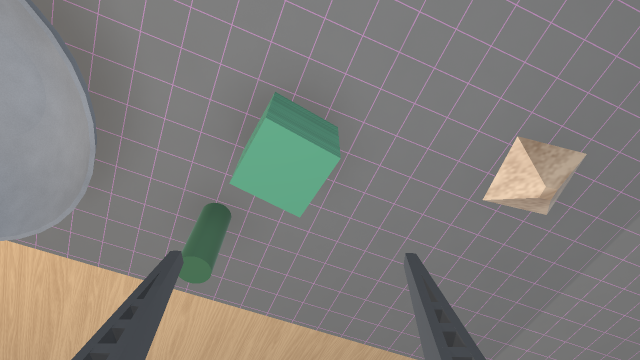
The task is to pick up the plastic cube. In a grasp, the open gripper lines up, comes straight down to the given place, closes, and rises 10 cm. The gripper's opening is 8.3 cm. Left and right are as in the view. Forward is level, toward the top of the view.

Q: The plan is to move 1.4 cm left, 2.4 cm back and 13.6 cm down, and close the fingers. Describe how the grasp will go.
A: It's held firmly, and lifts cleanly.
